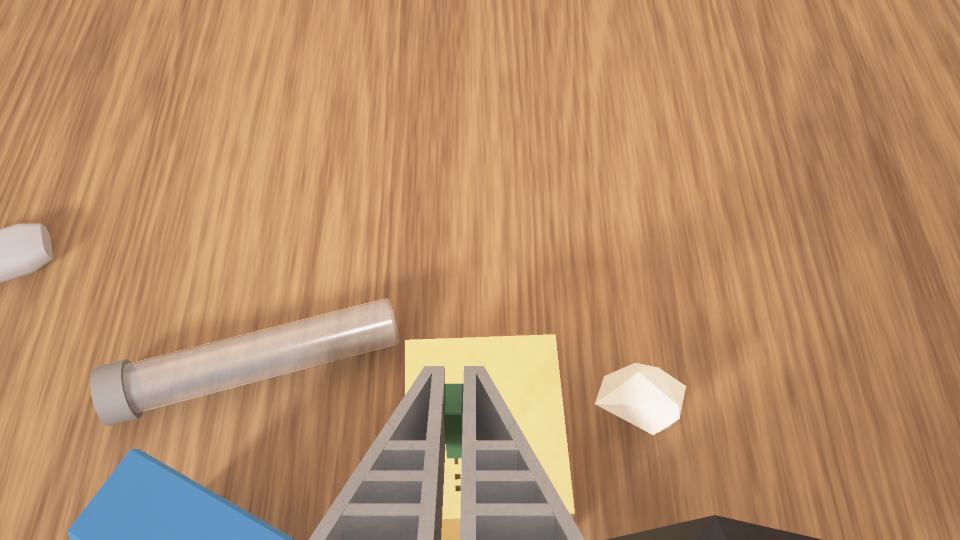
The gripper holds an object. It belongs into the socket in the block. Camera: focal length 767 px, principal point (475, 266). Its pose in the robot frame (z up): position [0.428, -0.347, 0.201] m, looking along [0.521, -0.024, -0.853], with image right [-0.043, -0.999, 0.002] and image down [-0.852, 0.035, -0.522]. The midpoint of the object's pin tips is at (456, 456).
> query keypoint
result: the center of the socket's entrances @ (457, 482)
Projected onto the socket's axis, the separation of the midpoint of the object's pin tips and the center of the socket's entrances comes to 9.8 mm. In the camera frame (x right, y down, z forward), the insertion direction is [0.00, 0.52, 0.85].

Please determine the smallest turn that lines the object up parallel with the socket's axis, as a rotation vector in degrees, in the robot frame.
[0, -3, 0]
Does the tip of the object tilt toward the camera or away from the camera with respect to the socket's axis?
toward
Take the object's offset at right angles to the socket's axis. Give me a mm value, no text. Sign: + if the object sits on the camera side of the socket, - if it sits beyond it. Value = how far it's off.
-2.6
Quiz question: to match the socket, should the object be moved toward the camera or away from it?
Toward it
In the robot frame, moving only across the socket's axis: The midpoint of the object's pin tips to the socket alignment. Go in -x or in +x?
-x
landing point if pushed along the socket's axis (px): (457, 470)
